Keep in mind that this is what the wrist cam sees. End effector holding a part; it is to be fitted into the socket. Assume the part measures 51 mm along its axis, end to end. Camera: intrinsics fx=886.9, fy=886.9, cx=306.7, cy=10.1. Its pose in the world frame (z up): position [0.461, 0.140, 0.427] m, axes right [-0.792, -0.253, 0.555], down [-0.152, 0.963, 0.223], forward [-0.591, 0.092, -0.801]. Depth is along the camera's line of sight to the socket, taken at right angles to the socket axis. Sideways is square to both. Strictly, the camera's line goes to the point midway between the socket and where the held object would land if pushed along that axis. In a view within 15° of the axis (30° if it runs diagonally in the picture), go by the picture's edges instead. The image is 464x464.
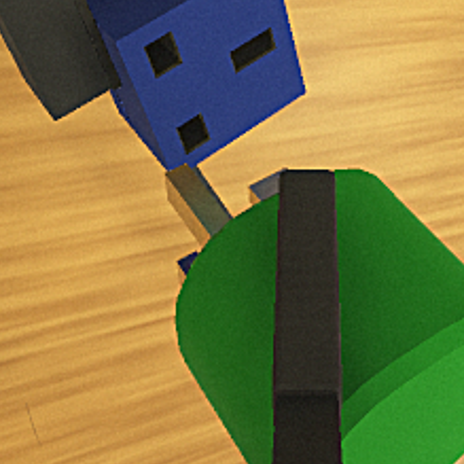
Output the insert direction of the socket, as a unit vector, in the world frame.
[0.14, -0.24, -0.96]

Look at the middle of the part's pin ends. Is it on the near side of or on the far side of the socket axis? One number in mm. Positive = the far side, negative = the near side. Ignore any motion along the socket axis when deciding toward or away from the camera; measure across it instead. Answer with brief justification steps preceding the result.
Tip at (229, 200), socket at (221, 70)
Gap along the axis ≈ 21.7 mm
Pushed straight in, it lands at (170, 131)
Its miss has a component of 9.8 px to the far side
Scale that way ≈ 3.57 px/mm
Offset = 9.8 / 3.57 = 2.7 mm
So: 2.7

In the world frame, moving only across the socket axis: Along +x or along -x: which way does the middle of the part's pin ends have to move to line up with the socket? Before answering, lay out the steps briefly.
Move right ≈ 15.0 mm, along [-0.56, -0.82, 0.12]
Move to the far side ≈ -2.8 mm, along [-0.82, 0.52, -0.25]
x: 15.0 × -0.56 + -2.8 × -0.82 = -6.1 mm
So: -x

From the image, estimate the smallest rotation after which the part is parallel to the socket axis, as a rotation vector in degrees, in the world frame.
[2, -1, 0]

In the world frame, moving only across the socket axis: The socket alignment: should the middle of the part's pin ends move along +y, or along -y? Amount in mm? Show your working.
Move right ≈ 15.0 mm, along [-0.56, -0.82, 0.12]
Move to the far side ≈ -2.8 mm, along [-0.82, 0.52, -0.25]
y: 15.0 × -0.82 + -2.8 × 0.52 = -13.8 mm
So: 13.8 mm -y

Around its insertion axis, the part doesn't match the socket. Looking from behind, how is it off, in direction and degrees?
Clockwise by 11°

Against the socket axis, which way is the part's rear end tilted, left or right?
Left

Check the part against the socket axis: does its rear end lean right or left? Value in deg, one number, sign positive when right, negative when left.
-2
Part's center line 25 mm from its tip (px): (310, 302)
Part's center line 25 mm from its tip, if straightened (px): (314, 297)
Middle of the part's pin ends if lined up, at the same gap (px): (285, 133)
